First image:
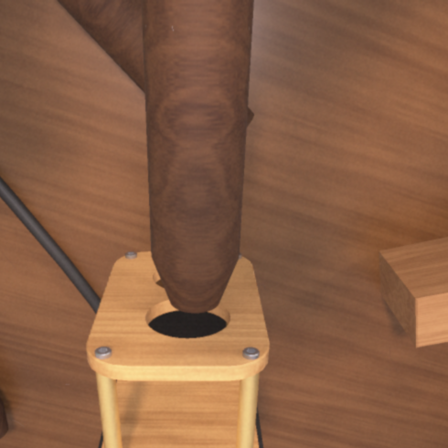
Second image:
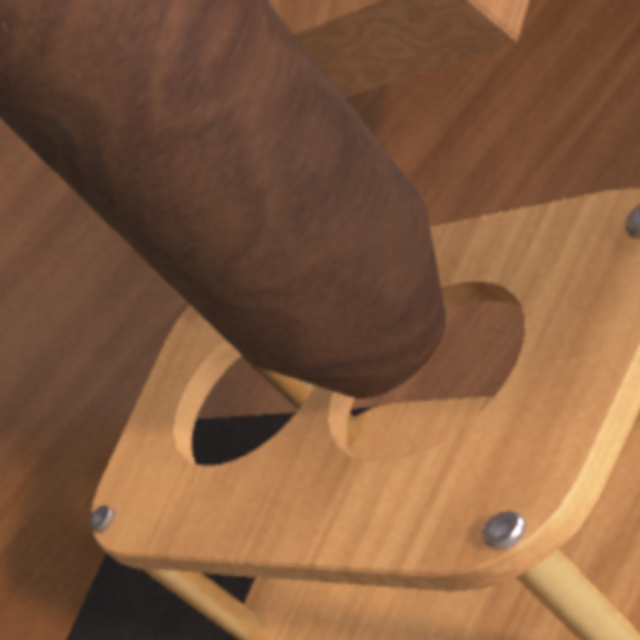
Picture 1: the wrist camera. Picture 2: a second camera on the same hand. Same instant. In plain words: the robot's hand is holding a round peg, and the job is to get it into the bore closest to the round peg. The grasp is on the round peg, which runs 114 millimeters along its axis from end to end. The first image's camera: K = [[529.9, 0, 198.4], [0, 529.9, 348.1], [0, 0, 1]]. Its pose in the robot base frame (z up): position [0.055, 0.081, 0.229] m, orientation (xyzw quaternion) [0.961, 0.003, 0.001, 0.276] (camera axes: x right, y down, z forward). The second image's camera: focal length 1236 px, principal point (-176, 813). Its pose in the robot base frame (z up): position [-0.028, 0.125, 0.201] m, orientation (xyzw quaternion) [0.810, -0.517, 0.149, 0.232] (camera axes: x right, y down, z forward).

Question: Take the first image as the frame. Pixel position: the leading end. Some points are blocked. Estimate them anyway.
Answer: (194, 301)
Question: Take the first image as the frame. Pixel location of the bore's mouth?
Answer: (188, 316)
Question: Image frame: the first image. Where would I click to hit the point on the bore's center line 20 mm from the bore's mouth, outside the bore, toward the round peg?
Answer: (187, 250)
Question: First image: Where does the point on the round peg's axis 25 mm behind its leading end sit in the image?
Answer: (195, 216)
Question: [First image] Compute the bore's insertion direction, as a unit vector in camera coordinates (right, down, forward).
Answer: [-0.01, 0.85, 0.53]
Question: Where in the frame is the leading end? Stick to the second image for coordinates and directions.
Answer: (388, 346)
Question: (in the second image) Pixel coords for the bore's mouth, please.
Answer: (421, 372)
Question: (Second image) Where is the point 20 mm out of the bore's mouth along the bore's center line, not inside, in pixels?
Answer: (331, 276)
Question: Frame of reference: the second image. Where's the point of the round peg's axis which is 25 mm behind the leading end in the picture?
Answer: (275, 221)
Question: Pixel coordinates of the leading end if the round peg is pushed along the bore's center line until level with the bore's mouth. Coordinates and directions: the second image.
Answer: (401, 360)
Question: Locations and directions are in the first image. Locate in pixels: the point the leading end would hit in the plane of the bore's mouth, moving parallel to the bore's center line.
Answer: (194, 310)
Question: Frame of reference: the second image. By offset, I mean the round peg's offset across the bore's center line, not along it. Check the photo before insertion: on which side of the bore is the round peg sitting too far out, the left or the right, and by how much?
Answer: The left, 0.7 mm
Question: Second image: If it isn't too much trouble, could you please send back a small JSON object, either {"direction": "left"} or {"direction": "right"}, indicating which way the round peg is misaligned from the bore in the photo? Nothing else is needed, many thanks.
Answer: {"direction": "left"}
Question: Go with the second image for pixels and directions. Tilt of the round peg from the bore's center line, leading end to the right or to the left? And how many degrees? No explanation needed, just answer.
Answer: 0.9 degrees left
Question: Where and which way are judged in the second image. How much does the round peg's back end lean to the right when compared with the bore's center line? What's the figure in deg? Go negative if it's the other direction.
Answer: 0.9
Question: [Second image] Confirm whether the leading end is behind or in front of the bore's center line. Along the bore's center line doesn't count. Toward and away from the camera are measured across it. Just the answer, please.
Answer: Behind
